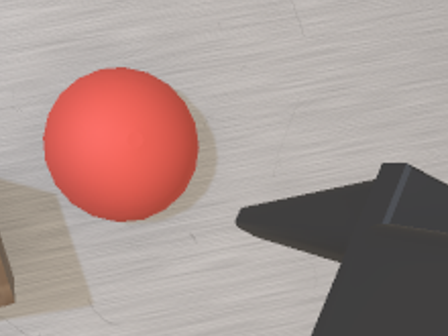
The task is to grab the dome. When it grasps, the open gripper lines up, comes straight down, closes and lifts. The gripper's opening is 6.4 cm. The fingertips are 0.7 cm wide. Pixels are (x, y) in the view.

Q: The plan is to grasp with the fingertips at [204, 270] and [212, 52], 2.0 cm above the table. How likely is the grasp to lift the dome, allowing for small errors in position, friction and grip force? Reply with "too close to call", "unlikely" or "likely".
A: unlikely
